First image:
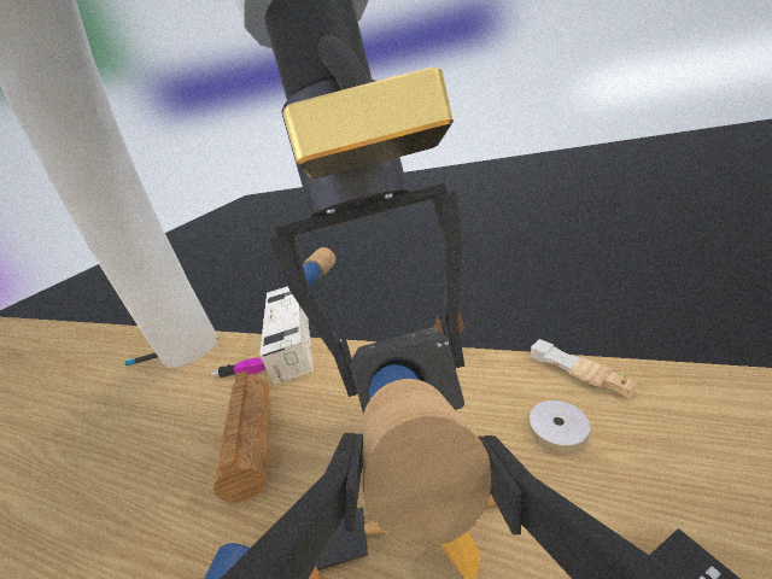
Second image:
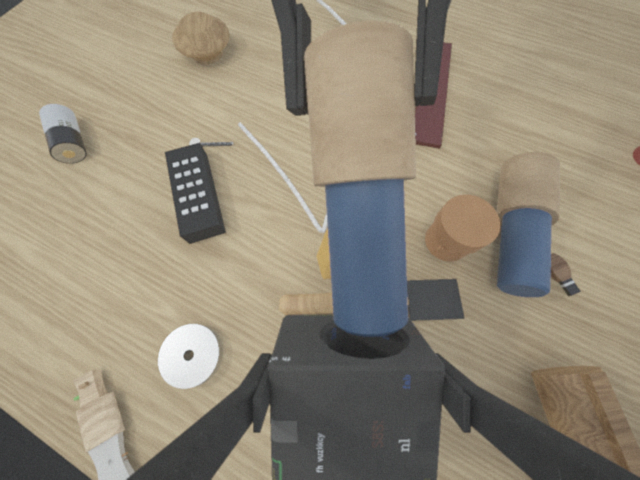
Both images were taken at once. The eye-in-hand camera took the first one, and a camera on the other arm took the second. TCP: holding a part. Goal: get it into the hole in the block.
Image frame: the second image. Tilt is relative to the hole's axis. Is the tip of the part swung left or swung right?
It's swung right.

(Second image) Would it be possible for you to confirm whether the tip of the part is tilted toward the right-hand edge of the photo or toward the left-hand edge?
It is tilted toward the right-hand edge.

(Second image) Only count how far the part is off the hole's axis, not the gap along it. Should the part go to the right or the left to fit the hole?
It should go to the left.
